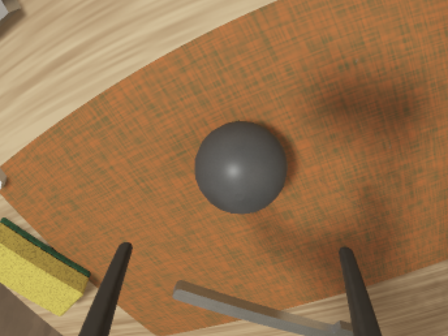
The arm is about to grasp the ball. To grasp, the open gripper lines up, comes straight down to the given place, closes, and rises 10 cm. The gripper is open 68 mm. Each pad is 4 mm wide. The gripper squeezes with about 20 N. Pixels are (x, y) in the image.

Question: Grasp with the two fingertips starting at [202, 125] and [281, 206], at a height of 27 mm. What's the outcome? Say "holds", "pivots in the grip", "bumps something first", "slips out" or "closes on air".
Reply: holds
